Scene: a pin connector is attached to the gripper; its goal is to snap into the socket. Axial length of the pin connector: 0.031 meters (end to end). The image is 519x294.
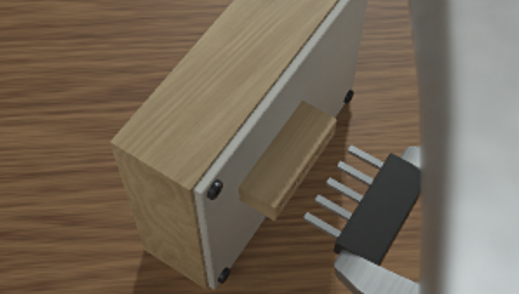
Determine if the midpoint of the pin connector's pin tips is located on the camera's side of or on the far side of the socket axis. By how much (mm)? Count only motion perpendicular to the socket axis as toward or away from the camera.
Can't tell exactly from this view: somewhere between 4.0 mm to the camera's side and 10.0 mm to the far side. A closer look or another angle would help.
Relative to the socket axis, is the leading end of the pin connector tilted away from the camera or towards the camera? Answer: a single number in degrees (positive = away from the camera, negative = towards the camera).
-0.2
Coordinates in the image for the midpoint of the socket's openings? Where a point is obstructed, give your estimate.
(306, 169)
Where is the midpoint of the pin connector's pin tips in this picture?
(327, 181)
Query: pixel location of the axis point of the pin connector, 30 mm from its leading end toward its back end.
(401, 222)
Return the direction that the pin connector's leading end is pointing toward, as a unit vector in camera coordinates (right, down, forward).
[-0.85, -0.44, 0.27]
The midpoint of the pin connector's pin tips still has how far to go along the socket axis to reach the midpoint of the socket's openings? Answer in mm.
9.1 mm
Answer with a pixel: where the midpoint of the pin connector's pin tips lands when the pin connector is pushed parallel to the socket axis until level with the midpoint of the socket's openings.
(306, 169)
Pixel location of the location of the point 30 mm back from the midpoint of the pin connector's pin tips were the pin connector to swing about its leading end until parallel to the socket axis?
(400, 223)
